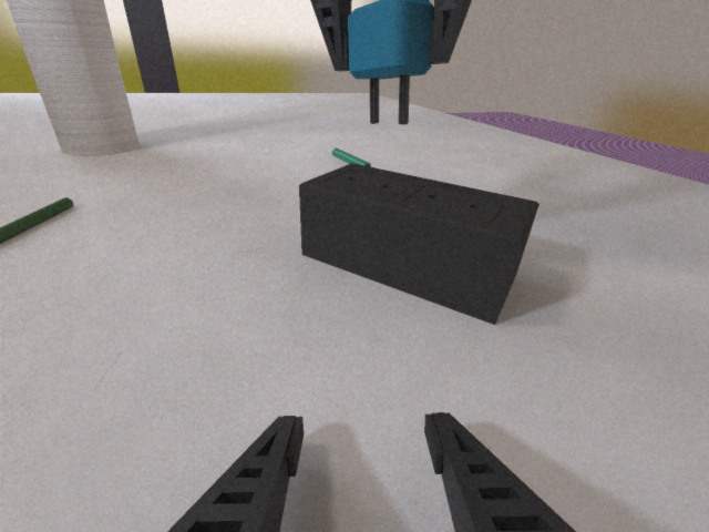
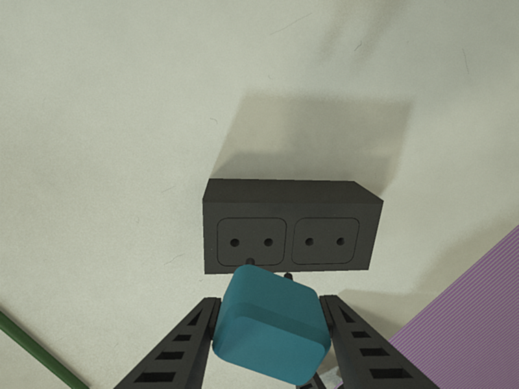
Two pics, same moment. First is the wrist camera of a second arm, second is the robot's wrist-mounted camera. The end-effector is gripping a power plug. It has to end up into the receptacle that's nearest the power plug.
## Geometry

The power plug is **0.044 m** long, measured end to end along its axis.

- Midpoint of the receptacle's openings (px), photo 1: (369, 182)
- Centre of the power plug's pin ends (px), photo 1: (388, 124)
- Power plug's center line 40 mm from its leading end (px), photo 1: (389, 17)
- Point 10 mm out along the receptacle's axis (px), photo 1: (371, 162)
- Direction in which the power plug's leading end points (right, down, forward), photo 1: [0.03, 0.91, 0.41]
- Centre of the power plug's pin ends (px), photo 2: (269, 268)
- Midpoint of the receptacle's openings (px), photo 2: (251, 242)
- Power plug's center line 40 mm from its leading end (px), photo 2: (271, 340)
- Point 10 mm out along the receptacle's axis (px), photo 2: (253, 252)
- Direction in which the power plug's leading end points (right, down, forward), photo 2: [0.01, -0.26, 0.97]
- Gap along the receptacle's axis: 27.6 mm
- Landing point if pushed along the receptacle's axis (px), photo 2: (262, 238)
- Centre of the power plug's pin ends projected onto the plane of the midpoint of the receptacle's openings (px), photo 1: (383, 183)
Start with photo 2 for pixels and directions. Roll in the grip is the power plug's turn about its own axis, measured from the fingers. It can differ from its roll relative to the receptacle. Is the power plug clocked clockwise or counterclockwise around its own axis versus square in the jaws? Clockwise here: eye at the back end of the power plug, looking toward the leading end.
Clockwise
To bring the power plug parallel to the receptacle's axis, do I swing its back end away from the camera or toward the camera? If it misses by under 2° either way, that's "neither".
Away
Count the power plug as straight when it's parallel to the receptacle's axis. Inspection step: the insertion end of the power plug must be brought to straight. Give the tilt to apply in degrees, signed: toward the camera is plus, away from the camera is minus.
5°
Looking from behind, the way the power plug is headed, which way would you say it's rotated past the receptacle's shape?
Clockwise.
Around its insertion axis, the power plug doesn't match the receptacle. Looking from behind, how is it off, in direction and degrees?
Clockwise by 21°
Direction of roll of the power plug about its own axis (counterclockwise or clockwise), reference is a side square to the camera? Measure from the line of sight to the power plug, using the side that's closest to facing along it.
Clockwise
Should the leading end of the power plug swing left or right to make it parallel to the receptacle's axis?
Left
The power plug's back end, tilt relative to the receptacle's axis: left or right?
Left
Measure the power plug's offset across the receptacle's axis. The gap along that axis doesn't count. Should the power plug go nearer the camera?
No
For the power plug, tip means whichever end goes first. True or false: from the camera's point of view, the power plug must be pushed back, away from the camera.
True
